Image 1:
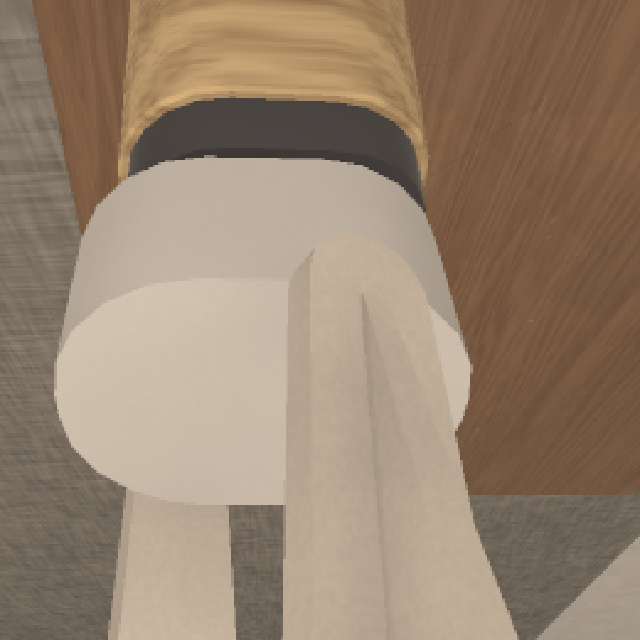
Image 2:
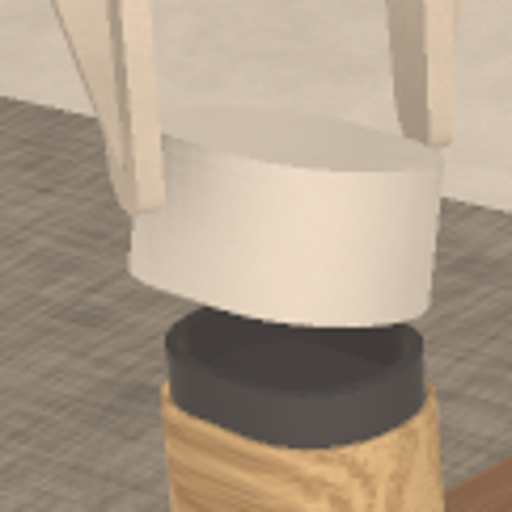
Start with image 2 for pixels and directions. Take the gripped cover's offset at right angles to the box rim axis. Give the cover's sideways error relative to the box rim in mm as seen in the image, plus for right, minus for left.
-2 mm
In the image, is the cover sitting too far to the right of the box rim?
No
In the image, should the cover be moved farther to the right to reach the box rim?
Yes
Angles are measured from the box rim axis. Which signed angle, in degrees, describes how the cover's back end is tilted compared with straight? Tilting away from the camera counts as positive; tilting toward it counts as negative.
+11°
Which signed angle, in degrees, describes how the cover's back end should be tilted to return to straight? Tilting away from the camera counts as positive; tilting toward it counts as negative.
-11°
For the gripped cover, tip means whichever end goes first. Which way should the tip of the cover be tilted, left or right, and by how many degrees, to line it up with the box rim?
Right, 10 degrees
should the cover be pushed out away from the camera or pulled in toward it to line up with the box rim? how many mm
pulled in toward the camera, 2 mm
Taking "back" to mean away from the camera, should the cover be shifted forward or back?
forward
